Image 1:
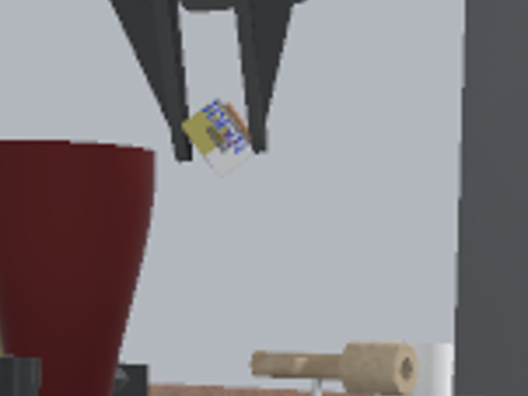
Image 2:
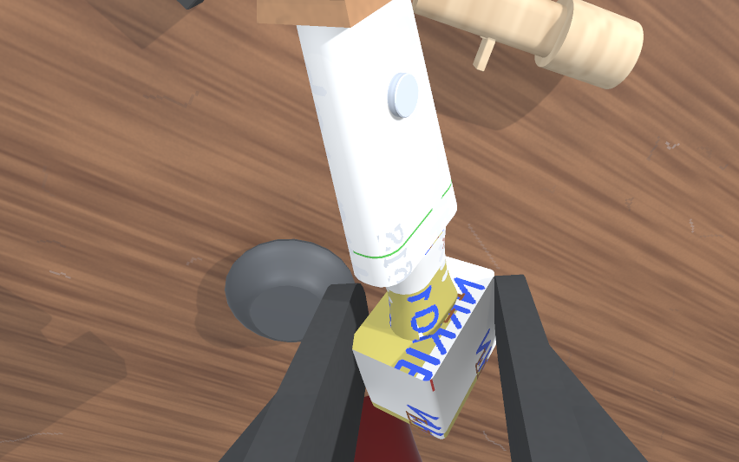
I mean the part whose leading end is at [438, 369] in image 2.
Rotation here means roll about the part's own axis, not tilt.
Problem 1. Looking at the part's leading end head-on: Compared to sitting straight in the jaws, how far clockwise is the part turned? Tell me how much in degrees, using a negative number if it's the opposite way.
-29
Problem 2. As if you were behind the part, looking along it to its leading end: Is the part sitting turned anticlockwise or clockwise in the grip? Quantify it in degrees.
29° clockwise
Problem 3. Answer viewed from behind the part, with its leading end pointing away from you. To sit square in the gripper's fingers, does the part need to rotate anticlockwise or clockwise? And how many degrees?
29° anticlockwise
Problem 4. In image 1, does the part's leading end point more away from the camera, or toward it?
Toward
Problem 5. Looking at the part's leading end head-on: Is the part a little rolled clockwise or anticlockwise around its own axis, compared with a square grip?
Anticlockwise
